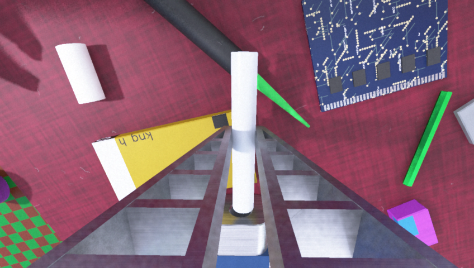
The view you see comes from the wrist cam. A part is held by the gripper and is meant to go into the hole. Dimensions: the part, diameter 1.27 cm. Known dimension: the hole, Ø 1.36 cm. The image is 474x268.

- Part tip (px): (243, 206)
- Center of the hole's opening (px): (240, 209)
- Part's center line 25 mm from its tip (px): (243, 170)
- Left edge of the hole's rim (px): (230, 209)
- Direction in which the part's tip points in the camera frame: [0.00, 0.93, 0.36]
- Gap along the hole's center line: 6 mm
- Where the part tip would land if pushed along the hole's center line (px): (243, 215)
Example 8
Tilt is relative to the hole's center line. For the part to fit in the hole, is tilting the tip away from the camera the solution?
No
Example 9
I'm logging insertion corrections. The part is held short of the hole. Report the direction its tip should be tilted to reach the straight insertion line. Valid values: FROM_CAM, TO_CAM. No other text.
TO_CAM
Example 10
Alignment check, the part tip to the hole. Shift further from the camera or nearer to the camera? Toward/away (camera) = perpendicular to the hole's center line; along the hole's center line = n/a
Further
